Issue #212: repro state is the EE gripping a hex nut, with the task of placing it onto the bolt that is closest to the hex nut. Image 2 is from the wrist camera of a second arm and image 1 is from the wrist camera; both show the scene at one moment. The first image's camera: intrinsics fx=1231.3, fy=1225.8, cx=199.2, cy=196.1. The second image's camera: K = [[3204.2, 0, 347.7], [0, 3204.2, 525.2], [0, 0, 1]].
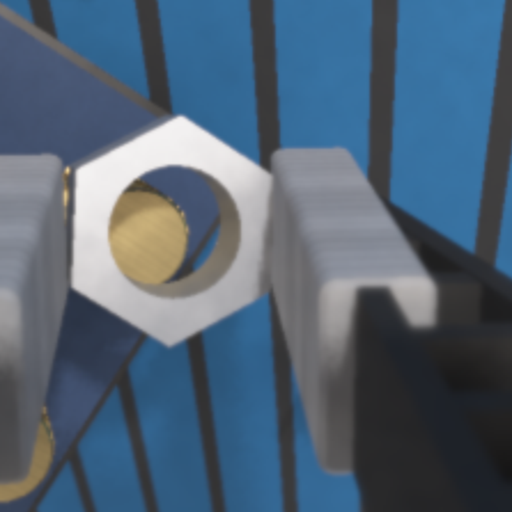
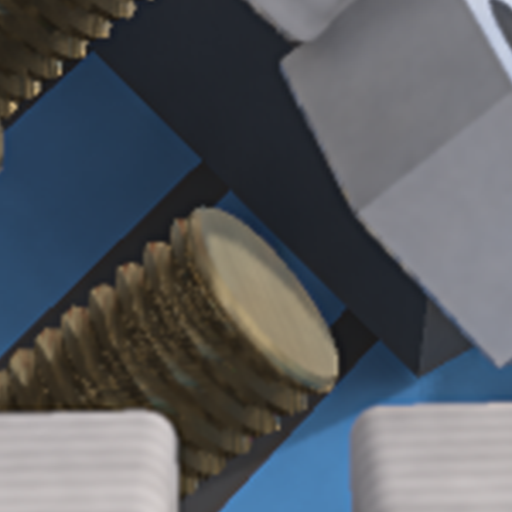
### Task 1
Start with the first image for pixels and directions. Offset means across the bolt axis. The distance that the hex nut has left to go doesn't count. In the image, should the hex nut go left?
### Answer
Yes

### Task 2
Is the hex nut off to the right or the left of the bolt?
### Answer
It's off to the right.

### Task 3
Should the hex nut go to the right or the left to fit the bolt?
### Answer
It should go to the left.

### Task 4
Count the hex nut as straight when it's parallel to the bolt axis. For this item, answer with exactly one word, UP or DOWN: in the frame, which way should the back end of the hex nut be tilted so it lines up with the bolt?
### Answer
DOWN

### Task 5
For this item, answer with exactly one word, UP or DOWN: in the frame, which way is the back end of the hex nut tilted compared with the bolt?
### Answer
UP

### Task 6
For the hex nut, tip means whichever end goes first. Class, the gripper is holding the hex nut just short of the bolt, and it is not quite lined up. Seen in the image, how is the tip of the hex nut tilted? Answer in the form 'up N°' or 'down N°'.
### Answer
down 2°

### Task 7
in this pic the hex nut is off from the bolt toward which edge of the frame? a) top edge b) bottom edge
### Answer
a
